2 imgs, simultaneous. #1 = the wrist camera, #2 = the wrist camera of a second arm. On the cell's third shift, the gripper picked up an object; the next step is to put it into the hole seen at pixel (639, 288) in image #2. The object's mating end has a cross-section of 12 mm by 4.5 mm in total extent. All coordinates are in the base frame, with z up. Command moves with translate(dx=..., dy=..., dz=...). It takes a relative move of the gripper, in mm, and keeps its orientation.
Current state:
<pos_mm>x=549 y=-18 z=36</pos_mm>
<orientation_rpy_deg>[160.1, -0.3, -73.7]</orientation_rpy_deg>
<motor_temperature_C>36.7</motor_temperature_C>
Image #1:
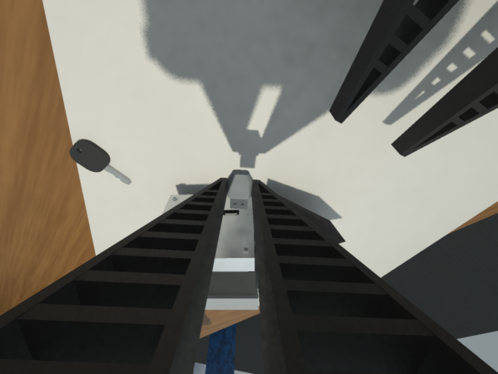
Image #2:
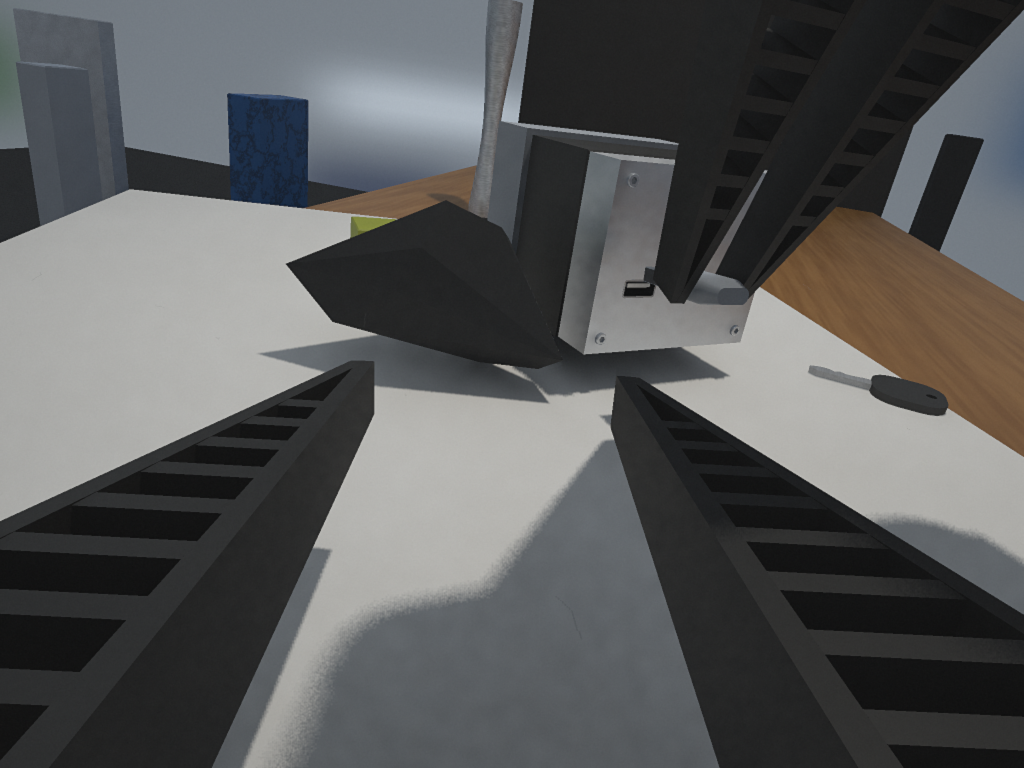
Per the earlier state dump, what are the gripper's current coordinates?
x=549 y=-18 z=36

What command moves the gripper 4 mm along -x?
translate(dx=-4, dy=0, dz=0)
